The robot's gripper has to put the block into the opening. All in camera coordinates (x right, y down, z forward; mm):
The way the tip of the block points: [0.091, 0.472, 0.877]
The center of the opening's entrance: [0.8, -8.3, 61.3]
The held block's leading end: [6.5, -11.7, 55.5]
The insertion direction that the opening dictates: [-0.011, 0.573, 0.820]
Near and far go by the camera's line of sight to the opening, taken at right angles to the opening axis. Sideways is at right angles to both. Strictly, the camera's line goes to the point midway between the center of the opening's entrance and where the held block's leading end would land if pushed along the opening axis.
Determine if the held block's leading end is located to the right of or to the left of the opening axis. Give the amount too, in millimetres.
Right, 5.6 mm
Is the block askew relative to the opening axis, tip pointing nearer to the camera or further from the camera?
Further
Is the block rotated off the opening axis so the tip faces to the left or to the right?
Right
